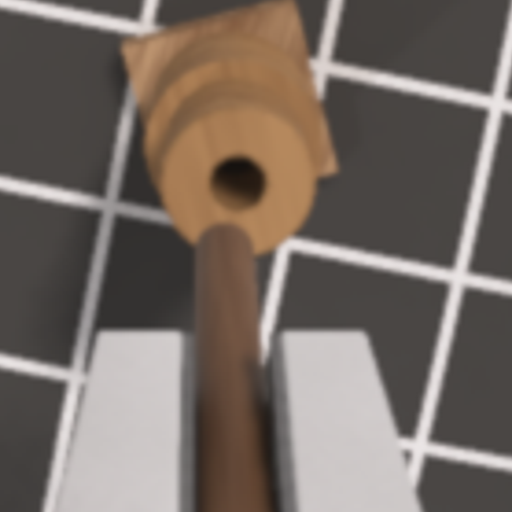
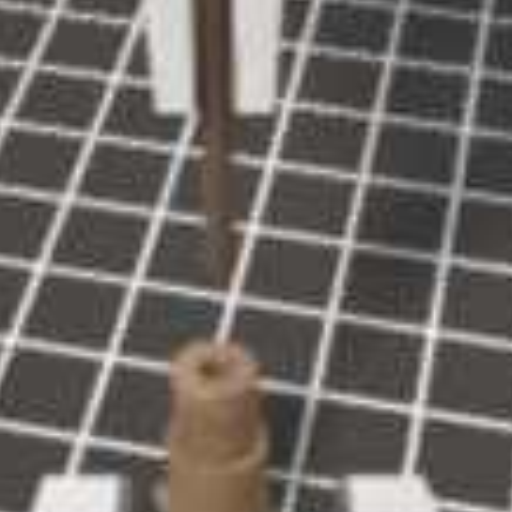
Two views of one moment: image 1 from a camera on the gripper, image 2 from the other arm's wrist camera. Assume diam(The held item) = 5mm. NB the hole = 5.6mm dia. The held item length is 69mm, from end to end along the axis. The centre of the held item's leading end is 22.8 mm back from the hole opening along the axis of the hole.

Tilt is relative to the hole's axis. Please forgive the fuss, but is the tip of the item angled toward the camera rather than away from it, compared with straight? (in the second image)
Yes
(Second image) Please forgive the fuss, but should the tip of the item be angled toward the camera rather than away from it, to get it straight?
No
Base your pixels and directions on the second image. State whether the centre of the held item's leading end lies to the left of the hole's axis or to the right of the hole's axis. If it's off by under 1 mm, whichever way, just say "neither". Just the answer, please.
right
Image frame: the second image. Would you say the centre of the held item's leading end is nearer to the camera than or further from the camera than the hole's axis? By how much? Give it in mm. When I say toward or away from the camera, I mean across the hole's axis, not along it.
0 mm
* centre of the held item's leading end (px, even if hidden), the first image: [224, 247]
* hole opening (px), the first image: [238, 184]
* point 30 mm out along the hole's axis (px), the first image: [245, 266]
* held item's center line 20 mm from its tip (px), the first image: [227, 334]
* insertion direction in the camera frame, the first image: [0.00, -0.21, 0.98]
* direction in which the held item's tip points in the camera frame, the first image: [0.00, -0.28, 0.96]
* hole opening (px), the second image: [214, 367]
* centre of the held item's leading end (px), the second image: [220, 269]
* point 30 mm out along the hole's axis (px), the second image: [209, 237]
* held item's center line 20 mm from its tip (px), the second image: [217, 169]
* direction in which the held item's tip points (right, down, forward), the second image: [0.03, 0.78, 0.62]
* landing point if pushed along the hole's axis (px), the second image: [223, 366]
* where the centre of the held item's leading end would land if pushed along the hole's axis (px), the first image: [221, 187]
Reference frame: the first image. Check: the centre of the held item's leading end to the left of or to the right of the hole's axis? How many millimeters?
2 mm left
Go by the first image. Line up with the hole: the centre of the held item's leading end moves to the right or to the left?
right
